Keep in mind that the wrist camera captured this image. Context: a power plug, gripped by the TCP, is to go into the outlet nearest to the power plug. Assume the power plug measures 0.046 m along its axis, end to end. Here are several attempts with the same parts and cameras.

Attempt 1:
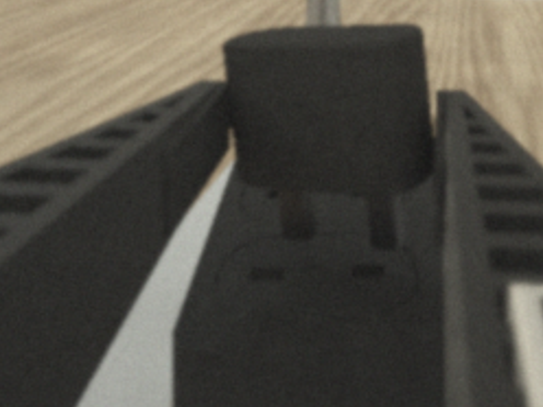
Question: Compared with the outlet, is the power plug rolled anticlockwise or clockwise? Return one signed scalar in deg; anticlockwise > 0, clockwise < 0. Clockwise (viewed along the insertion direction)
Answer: -29
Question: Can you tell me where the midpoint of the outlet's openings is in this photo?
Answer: (318, 272)
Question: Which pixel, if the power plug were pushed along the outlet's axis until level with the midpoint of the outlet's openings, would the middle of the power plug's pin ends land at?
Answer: (342, 269)

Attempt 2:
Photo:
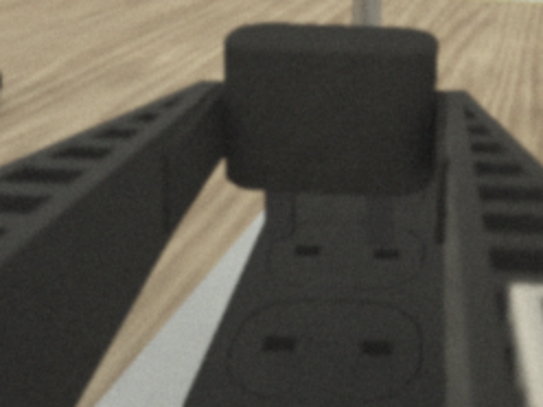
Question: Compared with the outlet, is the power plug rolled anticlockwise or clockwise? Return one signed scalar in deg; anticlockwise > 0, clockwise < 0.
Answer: 0
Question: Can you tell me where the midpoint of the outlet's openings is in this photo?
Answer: (327, 345)
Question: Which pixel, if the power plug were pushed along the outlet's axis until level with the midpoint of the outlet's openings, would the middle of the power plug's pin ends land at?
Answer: (327, 345)

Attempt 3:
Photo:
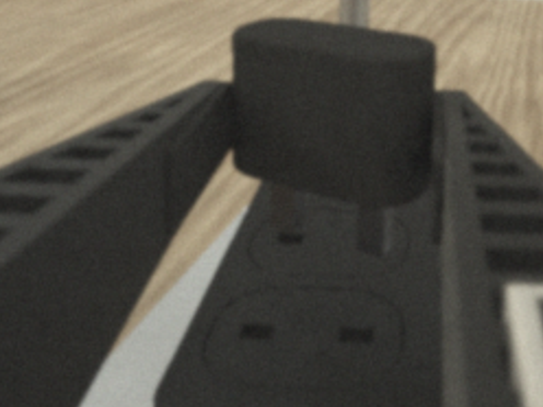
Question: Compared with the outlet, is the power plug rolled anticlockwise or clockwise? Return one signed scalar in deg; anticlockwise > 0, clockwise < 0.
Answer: -22
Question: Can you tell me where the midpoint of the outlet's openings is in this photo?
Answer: (306, 333)
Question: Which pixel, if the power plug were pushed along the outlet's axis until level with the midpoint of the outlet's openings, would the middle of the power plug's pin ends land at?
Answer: (327, 323)

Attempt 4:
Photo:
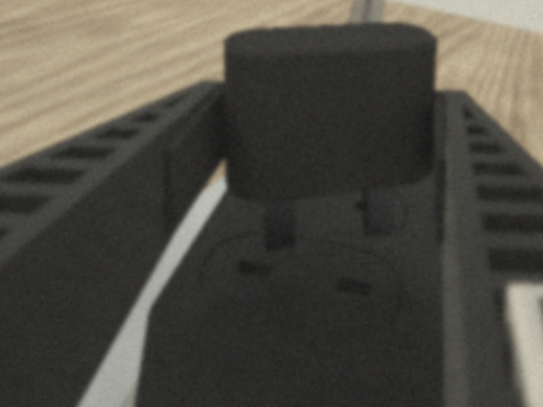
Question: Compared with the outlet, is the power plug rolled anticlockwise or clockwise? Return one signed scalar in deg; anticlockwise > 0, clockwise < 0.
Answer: 20
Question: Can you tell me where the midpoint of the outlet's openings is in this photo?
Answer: (304, 277)
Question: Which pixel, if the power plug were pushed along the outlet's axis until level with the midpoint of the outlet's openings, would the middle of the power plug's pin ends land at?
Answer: (323, 271)
